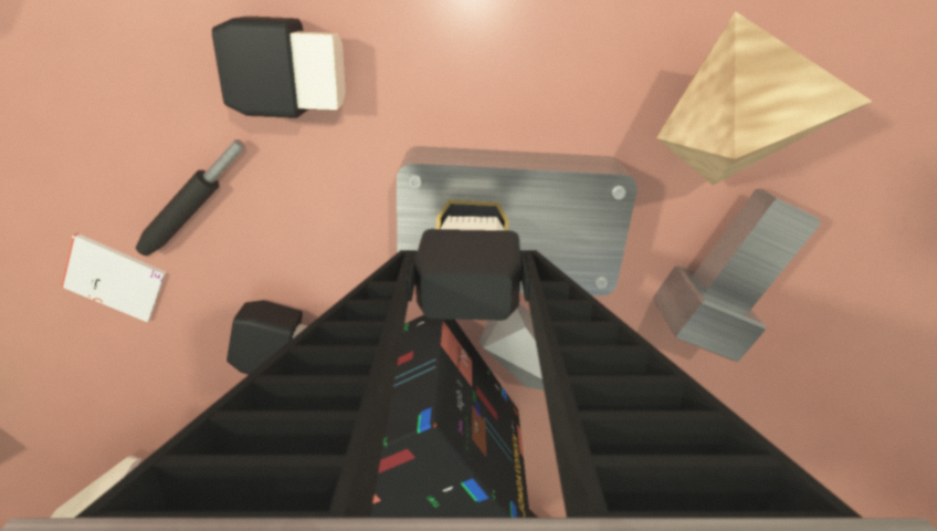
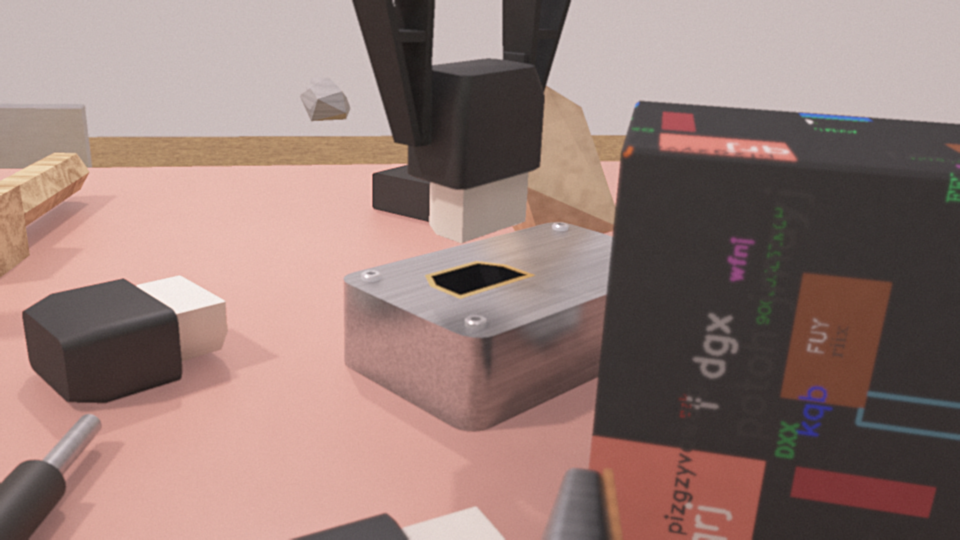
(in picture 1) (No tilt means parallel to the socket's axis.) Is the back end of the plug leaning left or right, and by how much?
Left, 3°

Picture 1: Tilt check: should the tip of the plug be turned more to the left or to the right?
left

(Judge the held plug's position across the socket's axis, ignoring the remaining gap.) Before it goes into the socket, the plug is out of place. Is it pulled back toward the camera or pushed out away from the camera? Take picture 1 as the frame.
Pulled back

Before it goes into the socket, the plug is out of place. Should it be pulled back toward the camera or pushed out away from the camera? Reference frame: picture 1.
Pushed out

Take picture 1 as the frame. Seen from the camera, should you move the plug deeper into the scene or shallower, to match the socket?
Deeper

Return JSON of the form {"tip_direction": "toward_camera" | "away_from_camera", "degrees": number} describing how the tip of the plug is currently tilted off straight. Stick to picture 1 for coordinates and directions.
{"tip_direction": "toward_camera", "degrees": 2}

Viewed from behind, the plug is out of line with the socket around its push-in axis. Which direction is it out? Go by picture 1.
Counterclockwise

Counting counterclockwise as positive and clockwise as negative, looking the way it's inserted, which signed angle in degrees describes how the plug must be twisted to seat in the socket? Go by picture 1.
-3°
